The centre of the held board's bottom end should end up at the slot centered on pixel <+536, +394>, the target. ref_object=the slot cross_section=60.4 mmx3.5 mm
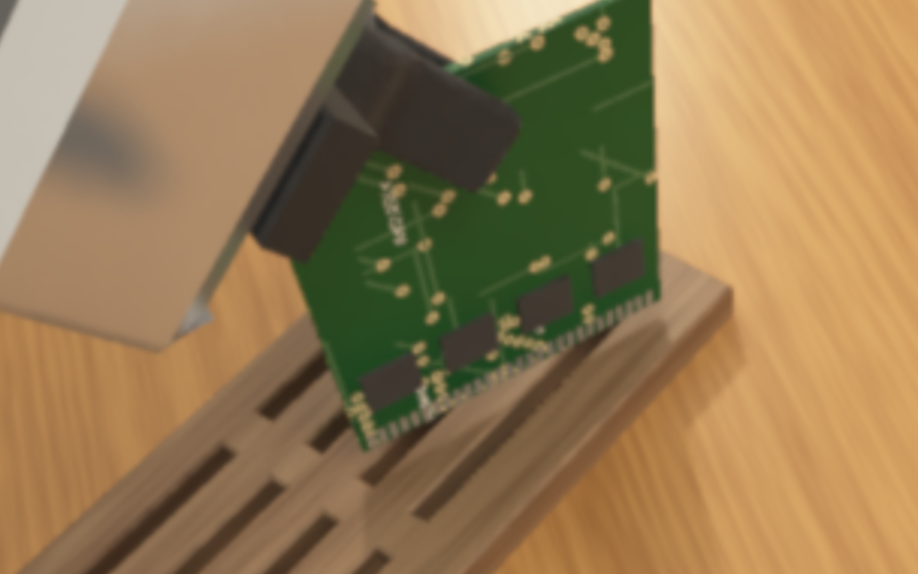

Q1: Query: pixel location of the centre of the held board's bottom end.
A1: (515, 371)

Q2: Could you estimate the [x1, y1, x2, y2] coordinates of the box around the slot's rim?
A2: [410, 279, 651, 520]

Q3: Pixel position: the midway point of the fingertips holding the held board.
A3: (486, 139)

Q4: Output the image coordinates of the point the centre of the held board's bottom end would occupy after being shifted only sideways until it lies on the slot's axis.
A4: (533, 384)

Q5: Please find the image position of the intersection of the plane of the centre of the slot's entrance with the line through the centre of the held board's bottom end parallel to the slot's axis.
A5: (517, 381)

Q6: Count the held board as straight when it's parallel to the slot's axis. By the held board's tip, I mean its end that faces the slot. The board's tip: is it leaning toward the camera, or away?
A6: away

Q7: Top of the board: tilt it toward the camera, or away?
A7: Away

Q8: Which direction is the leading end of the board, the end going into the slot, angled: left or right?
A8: left

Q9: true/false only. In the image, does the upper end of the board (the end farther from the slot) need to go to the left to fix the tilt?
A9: true

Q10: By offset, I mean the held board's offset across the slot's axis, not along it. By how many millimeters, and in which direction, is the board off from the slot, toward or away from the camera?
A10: 4 mm away from the camera

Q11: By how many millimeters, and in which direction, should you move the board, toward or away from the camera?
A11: 4 mm toward the camera

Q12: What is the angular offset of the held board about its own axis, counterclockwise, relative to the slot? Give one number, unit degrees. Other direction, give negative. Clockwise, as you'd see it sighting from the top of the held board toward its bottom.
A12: -20

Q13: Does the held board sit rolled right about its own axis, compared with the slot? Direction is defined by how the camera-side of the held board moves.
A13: No

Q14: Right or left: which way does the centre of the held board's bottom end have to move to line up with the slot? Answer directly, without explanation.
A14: Right

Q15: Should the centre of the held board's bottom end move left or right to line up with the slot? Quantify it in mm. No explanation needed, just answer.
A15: Right, 3 mm

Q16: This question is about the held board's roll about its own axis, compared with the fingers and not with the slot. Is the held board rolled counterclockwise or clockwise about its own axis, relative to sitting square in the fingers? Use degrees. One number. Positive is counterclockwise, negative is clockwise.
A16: 0
